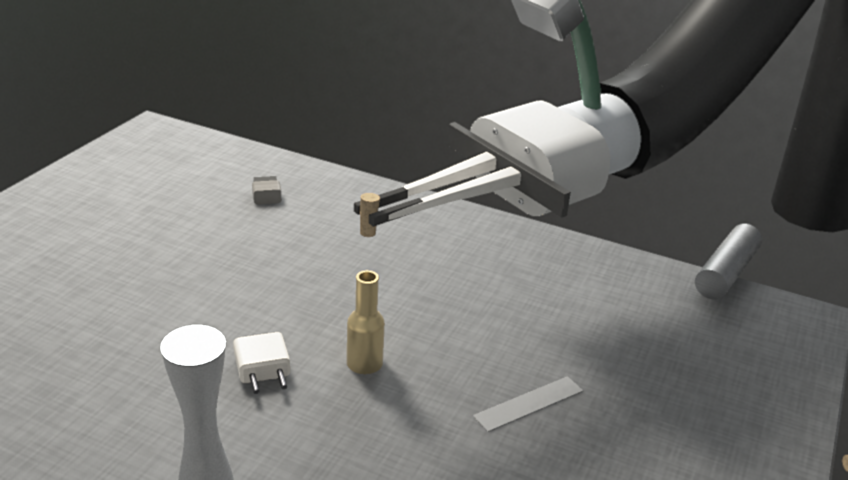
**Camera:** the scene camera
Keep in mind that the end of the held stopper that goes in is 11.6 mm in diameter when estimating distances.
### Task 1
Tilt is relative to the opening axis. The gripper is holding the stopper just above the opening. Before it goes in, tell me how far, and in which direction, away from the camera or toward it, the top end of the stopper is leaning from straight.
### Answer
4 degrees, away from the camera
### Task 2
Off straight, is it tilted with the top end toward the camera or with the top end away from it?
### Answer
Top away
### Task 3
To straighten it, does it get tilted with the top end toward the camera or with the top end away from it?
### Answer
Top toward
